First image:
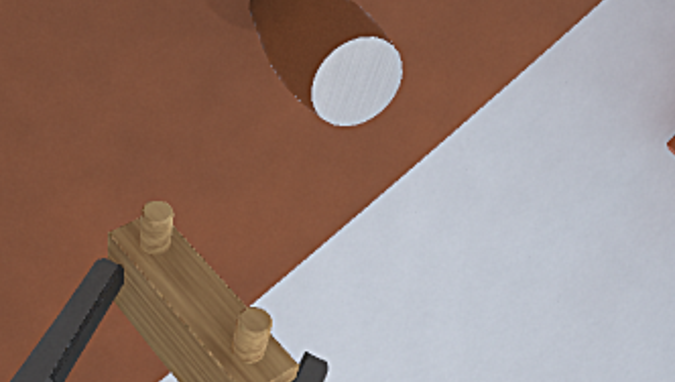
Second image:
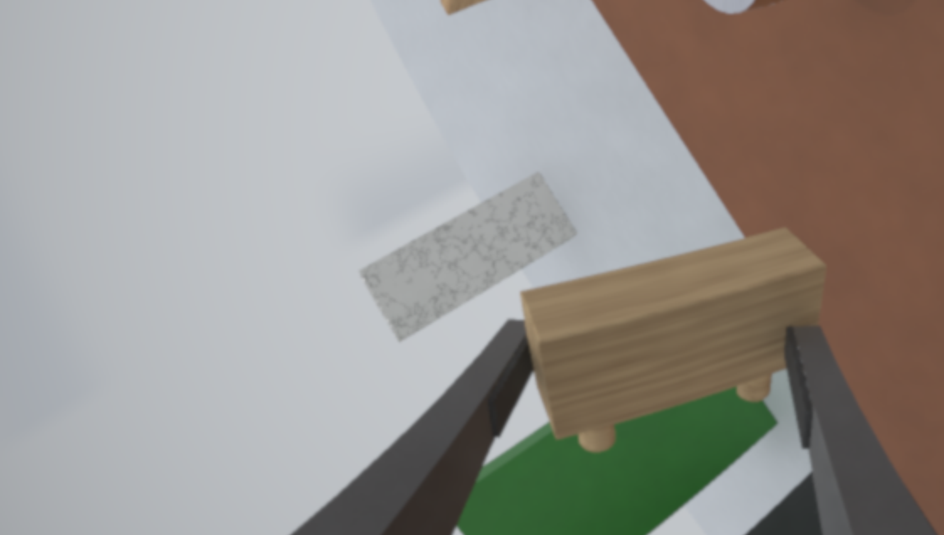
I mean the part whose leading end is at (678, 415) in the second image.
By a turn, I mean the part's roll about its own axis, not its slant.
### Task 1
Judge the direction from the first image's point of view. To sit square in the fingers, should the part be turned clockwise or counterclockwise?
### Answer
counterclockwise

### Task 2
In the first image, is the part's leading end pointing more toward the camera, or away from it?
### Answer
toward

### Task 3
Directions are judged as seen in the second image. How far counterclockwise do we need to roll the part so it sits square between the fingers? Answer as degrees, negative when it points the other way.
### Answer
-26

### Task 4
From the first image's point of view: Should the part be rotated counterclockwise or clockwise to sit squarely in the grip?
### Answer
counterclockwise
